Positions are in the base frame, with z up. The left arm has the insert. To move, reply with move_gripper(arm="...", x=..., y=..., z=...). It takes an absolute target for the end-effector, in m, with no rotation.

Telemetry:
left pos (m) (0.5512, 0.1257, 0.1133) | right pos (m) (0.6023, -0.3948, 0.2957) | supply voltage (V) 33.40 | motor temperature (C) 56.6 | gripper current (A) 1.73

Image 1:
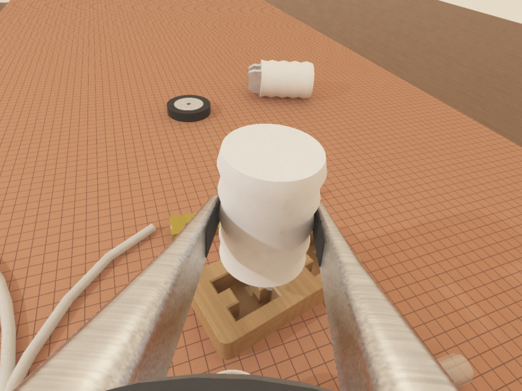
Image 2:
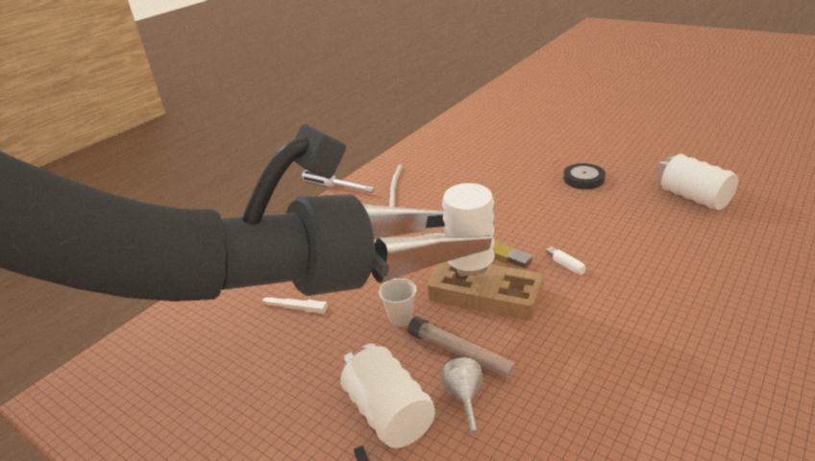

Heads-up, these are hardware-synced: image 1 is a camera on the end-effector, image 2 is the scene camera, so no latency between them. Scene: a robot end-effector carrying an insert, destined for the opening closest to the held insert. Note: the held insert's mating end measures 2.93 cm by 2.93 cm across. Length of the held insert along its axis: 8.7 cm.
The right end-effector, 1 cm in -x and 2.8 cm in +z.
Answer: move_gripper(arm="right", x=0.5923, y=-0.3948, z=0.3237)
